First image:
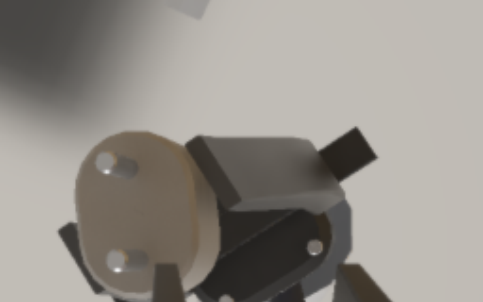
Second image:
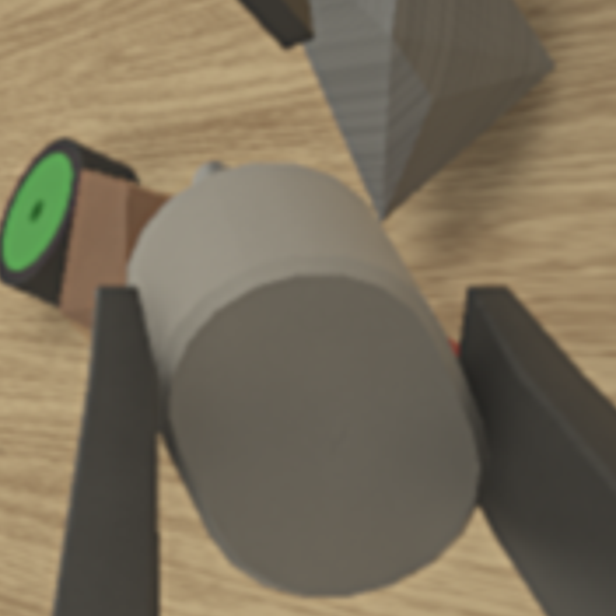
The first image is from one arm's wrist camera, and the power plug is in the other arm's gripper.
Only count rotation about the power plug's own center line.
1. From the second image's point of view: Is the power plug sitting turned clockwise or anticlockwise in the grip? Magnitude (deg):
anticlockwise, 26°
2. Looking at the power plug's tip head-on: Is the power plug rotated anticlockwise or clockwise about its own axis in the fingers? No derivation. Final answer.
clockwise
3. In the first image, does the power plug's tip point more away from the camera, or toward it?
toward
